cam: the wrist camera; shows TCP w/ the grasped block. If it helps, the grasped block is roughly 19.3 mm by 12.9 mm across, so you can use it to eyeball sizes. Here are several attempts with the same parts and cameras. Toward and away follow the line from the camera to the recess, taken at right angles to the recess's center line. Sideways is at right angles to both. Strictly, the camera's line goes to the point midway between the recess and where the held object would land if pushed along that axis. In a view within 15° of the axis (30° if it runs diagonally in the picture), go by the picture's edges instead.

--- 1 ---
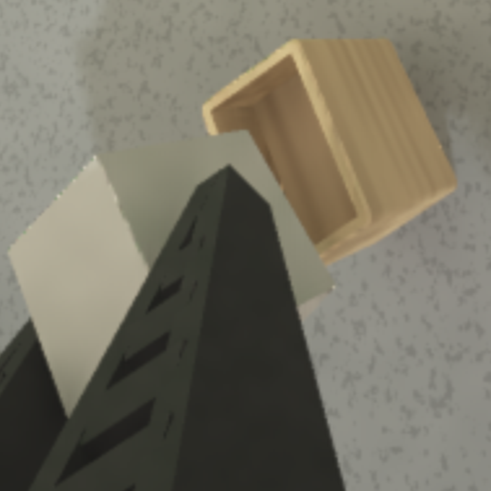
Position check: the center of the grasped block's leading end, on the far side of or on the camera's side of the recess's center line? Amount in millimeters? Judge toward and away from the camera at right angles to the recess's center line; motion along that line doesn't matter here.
Camera's side, 1 mm

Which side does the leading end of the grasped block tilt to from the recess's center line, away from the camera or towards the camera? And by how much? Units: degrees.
0°

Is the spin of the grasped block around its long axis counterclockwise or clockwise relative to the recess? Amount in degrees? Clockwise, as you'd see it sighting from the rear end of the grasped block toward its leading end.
Counterclockwise, 11°
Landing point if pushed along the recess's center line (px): (295, 227)

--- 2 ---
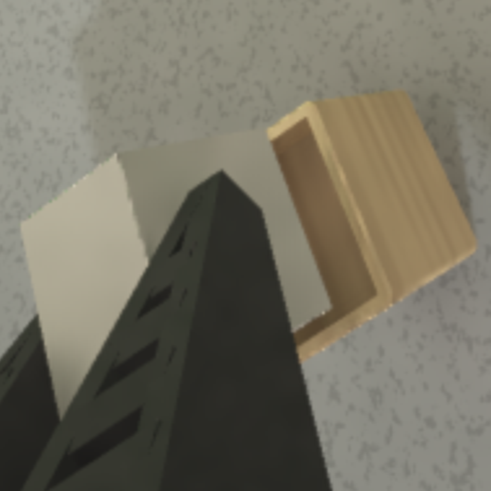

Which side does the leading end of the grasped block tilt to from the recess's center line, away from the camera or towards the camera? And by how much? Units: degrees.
0°

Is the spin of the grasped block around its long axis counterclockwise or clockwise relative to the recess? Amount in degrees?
0°
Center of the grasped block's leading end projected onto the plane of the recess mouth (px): (294, 226)

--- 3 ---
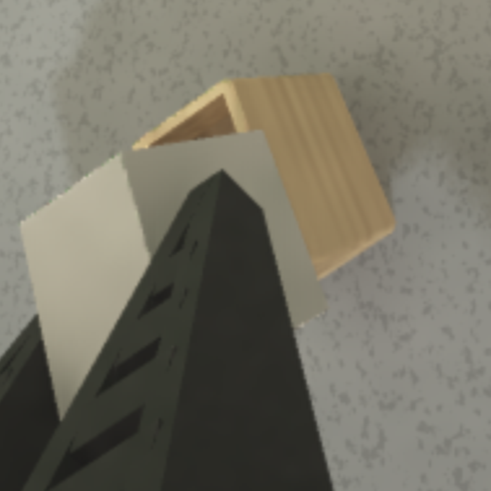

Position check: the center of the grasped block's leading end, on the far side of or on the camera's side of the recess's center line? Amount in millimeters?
Camera's side, 9 mm

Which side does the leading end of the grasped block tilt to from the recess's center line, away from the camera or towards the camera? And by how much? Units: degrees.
0°

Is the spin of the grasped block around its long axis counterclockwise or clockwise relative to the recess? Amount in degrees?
0°
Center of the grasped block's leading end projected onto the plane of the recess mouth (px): (274, 235)

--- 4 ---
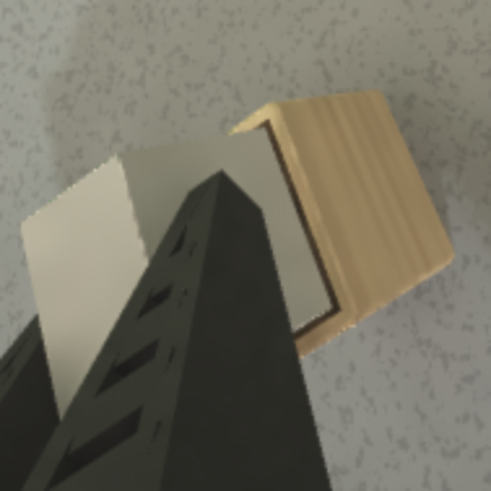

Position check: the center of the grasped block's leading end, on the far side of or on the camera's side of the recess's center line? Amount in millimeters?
0 mm

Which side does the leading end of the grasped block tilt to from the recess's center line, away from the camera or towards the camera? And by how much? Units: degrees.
0°

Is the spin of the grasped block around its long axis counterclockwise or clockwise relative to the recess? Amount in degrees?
0°
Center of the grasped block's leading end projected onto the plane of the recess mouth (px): (254, 241)

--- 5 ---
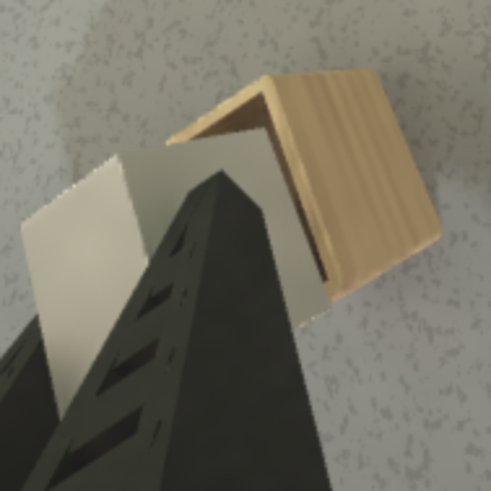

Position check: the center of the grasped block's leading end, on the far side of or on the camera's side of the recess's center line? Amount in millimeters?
Camera's side, 1 mm

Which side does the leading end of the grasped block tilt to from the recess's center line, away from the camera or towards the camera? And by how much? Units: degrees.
0°

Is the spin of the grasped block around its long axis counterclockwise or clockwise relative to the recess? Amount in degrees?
Counterclockwise, 2°
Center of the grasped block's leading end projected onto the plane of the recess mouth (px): (254, 241)

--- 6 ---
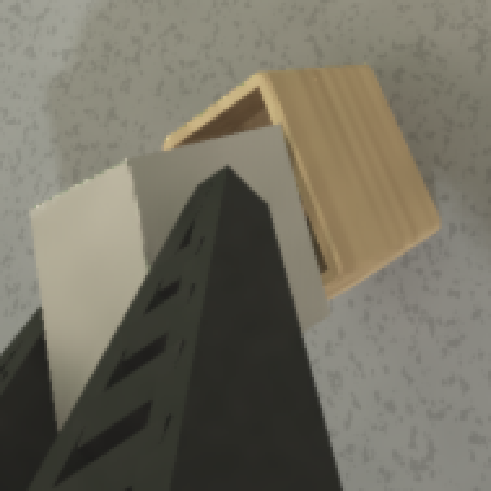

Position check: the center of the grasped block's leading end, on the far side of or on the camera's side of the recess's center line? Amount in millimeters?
Camera's side, 2 mm

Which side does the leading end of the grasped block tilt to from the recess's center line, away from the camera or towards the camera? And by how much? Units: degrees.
Towards, 2°

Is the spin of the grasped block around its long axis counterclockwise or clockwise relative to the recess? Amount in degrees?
Clockwise, 8°
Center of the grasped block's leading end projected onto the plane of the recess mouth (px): (263, 233)

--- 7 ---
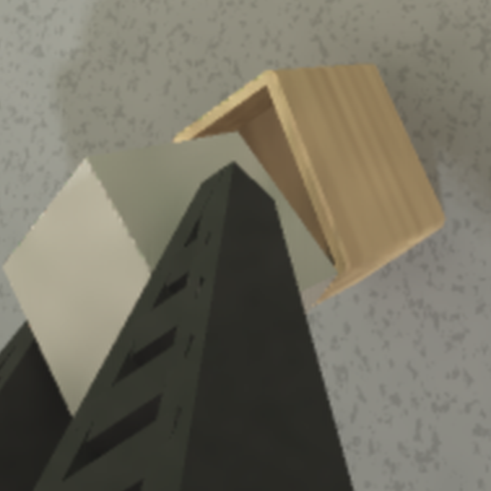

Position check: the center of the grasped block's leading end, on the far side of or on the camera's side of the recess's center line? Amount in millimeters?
Camera's side, 1 mm

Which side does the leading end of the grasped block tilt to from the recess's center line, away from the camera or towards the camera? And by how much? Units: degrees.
0°

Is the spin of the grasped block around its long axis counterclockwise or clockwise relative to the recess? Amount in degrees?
Counterclockwise, 17°
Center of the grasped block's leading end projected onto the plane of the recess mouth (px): (264, 238)

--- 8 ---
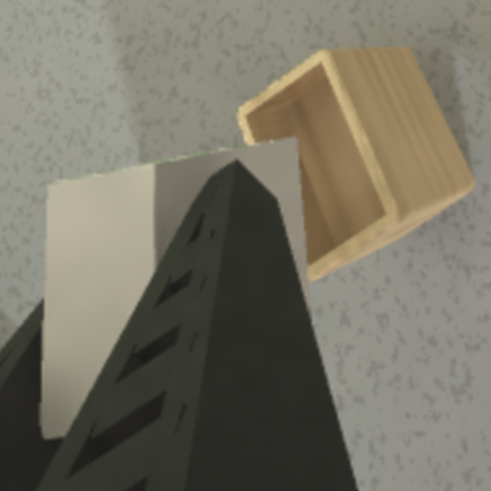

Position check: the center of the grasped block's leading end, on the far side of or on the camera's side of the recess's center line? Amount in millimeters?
Camera's side, 2 mm

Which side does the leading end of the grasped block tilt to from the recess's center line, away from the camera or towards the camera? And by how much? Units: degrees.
0°

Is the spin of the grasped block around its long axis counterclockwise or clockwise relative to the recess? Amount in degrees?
Clockwise, 21°
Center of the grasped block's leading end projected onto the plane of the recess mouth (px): (336, 210)
